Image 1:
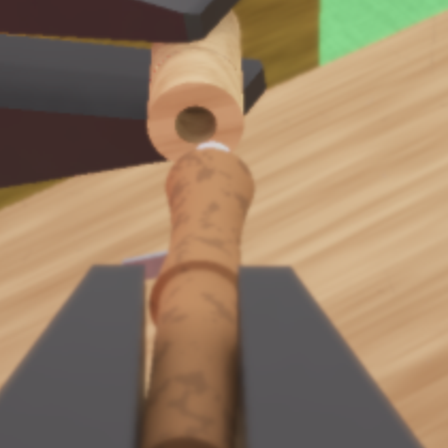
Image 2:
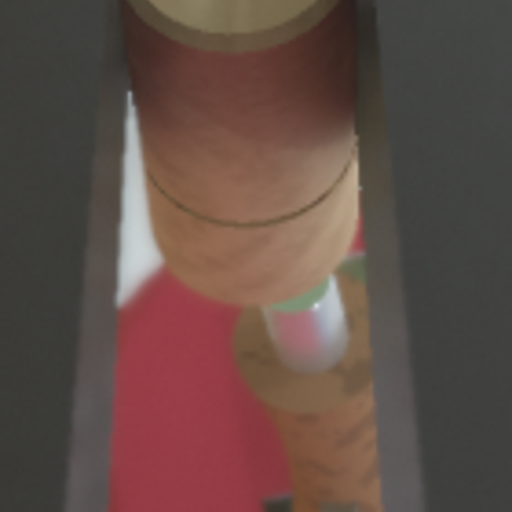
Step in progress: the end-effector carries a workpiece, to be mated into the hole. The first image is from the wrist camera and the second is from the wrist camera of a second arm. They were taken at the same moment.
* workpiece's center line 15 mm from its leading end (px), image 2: (329, 403)
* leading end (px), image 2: (293, 278)
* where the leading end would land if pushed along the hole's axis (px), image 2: (288, 172)
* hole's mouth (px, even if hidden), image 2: (252, 209)
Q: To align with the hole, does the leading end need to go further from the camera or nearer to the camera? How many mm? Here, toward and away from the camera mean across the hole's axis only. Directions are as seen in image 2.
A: nearer, 2.0 mm
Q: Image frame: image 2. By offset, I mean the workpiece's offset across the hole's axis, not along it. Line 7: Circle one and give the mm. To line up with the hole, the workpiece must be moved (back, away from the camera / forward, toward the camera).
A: Forward, toward the camera, 2.0 mm
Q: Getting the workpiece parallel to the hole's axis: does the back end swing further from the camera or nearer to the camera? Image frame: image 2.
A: further
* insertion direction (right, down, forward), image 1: [0.03, -0.49, 0.87]
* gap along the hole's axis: 11.5 mm
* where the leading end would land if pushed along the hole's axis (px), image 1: (211, 107)
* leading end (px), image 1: (212, 160)
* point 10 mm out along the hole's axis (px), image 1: (195, 170)
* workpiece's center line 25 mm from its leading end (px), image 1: (202, 273)
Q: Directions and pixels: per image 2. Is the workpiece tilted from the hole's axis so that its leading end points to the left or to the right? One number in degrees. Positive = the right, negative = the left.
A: -6
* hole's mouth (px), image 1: (195, 124)
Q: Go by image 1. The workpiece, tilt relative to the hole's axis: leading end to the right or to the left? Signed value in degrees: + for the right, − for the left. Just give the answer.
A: 2
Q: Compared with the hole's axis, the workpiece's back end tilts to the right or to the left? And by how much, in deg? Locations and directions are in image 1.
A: left, 2 deg
